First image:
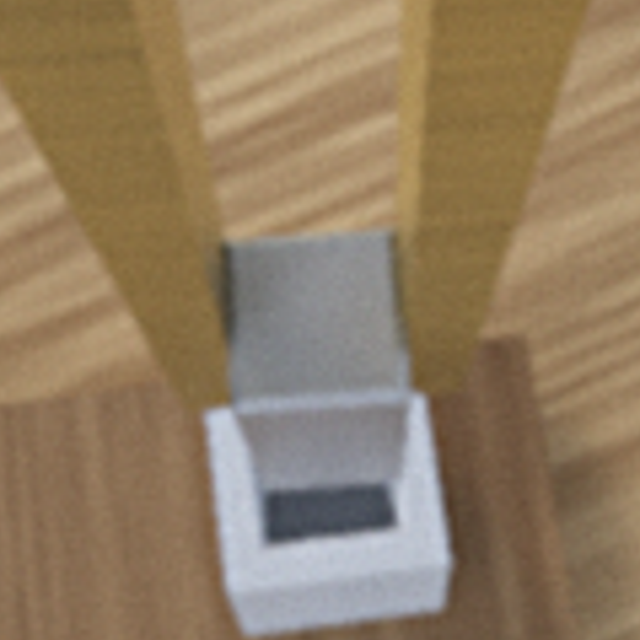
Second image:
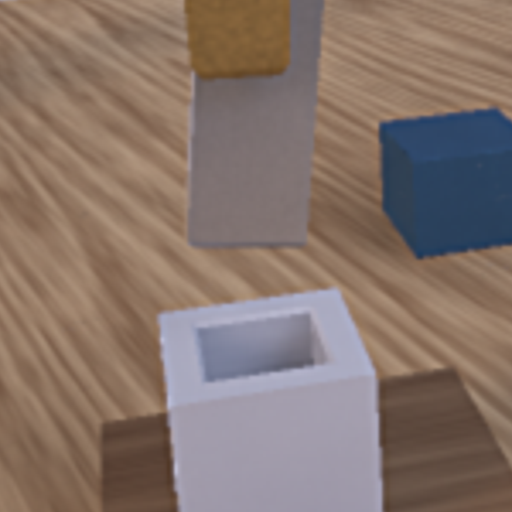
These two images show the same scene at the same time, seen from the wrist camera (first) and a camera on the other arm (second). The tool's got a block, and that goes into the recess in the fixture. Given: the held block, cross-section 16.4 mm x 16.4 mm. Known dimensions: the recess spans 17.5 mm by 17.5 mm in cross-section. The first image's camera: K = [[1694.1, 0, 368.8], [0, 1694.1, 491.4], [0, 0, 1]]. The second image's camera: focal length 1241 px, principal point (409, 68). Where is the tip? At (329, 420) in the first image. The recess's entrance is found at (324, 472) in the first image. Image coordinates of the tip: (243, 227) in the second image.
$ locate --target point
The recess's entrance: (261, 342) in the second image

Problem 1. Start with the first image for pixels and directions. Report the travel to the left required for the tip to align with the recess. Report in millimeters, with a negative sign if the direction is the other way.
1.3
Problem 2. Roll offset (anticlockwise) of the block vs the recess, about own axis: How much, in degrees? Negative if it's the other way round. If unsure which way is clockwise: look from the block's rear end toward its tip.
-4
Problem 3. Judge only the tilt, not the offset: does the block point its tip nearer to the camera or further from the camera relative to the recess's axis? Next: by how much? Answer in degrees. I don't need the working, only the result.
7 degrees further
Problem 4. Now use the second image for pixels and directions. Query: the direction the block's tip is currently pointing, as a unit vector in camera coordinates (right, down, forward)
[-0.09, 0.96, 0.25]
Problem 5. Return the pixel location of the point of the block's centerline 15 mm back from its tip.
(249, 128)
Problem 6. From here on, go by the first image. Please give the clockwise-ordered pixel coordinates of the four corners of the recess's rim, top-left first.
(249, 418), (381, 400), (400, 527), (265, 546)
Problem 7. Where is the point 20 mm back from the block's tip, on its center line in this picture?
(324, 384)
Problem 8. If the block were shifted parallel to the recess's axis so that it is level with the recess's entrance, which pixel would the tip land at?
(333, 463)
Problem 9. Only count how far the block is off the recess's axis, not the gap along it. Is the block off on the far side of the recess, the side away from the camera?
Yes
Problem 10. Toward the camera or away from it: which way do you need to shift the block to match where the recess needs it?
Toward
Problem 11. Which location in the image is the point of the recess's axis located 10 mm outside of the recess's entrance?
(321, 449)
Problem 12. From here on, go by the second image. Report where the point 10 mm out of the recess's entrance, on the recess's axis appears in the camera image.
(256, 279)
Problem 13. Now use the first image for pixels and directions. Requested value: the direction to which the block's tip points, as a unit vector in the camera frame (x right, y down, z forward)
[0.00, 0.15, 0.99]
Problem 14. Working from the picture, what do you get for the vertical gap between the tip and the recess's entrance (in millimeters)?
17.8
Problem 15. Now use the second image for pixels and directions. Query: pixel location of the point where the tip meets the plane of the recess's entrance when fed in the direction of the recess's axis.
(252, 338)
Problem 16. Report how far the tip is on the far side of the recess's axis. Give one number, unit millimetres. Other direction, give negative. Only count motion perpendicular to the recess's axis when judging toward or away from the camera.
1.3
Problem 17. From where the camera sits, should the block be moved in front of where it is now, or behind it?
in front
